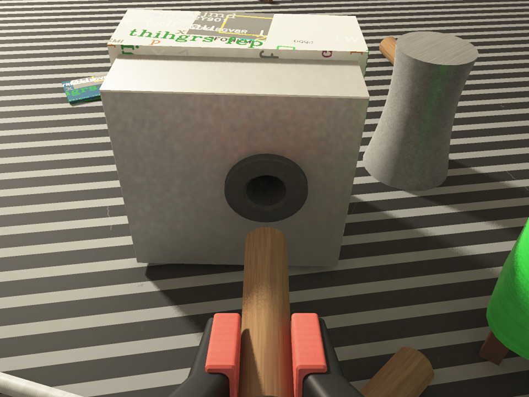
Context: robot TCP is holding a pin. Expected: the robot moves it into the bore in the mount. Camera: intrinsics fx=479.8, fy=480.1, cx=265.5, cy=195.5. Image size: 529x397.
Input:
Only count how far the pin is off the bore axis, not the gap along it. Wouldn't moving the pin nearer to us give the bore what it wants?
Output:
Yes
